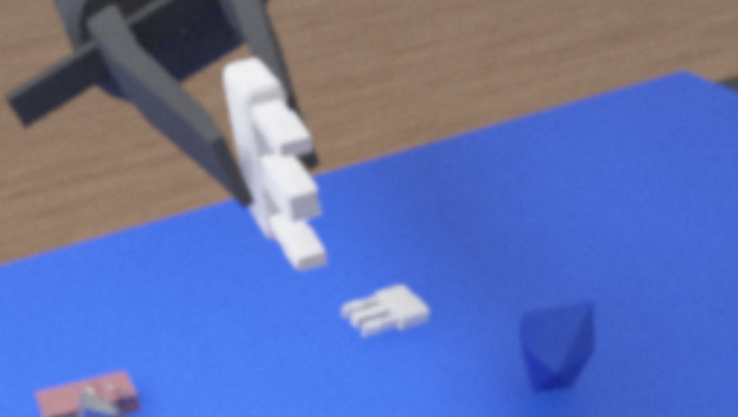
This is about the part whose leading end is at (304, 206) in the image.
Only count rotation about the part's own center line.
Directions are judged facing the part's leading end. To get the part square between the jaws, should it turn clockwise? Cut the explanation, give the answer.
No
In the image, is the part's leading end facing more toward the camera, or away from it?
Toward
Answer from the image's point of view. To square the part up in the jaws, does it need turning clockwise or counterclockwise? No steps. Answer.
Counterclockwise
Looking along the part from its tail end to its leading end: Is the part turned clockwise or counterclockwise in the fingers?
Counterclockwise
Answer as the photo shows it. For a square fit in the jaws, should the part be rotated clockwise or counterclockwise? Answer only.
Counterclockwise
